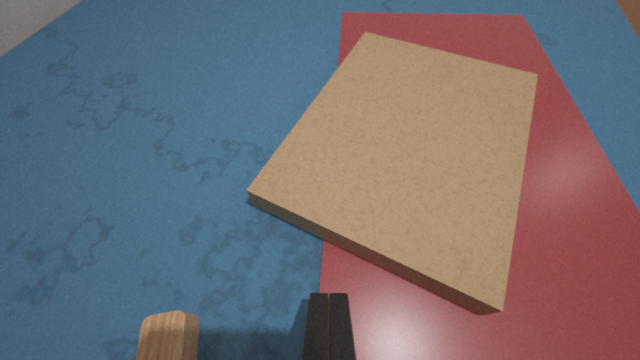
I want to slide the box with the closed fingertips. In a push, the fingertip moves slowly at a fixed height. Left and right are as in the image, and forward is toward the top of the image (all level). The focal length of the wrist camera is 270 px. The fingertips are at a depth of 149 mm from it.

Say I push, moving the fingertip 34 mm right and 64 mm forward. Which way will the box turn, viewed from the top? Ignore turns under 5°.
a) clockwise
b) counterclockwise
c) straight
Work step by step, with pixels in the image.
The push goes from (328, 307) to (378, 202).
In the image, it goes mostly up.
The center of mass is at (407, 134). Projected to the push's height, it's at (409, 130).
The push's line passes through the center of mass.
Pushing up, through the center of mass, slides it with almost no turn.
Answer: c

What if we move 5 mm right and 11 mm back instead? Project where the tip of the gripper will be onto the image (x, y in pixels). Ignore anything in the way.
(338, 329)
